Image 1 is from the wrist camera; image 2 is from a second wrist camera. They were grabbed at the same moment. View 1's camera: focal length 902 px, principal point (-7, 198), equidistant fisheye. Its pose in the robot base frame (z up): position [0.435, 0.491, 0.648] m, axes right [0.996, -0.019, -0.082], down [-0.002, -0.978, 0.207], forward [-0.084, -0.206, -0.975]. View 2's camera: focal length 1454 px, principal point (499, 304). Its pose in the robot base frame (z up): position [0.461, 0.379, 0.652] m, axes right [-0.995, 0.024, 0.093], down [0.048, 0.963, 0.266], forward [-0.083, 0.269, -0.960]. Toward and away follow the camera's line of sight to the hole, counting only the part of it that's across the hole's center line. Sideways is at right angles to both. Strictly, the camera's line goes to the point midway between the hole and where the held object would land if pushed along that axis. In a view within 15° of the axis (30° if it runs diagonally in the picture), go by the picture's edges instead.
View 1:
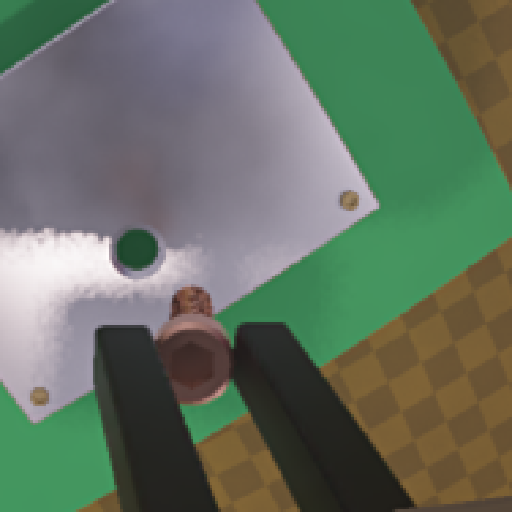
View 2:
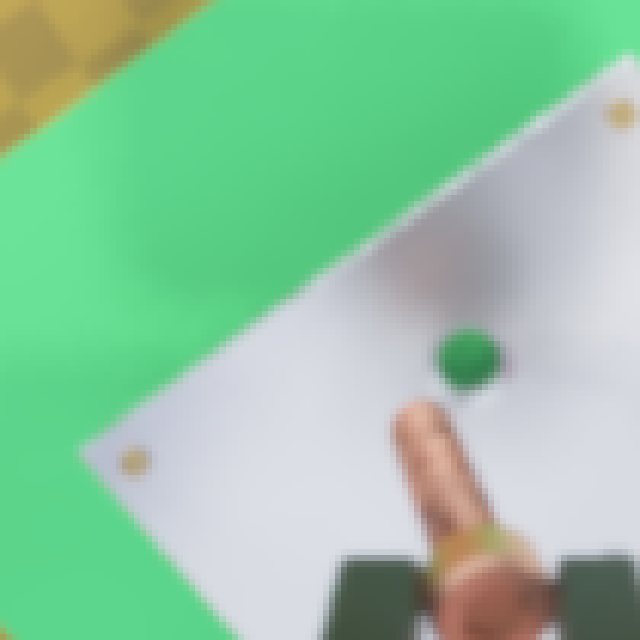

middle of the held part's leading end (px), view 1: (191, 305)
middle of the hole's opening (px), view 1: (137, 251)
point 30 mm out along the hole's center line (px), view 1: (149, 295)
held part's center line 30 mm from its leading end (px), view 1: (191, 348)
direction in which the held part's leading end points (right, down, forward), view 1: [0.21, -0.10, 0.97]
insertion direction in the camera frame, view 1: [0.08, -0.21, 0.97]
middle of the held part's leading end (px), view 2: (420, 428)
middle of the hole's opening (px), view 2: (470, 365)
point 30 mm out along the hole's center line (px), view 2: (488, 443)
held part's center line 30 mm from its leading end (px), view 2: (474, 561)
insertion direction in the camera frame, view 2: [-0.09, -0.27, 0.96]
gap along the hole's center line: 30 mm
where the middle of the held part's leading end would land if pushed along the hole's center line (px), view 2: (411, 353)
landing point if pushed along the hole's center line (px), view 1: (174, 261)
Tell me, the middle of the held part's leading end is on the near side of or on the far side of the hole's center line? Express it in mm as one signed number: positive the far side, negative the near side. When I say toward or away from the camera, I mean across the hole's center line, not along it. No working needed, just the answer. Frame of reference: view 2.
-3
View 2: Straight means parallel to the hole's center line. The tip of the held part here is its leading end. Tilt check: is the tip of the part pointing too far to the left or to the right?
left
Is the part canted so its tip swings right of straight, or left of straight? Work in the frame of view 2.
Left
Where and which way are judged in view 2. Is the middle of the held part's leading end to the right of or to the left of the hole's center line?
left
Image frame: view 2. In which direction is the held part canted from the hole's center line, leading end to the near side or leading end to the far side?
near side
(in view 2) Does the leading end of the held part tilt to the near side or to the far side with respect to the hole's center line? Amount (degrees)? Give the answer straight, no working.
near side, 7°
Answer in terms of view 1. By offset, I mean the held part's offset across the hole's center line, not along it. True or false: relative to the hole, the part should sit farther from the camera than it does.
False
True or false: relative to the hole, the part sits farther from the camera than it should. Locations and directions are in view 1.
True
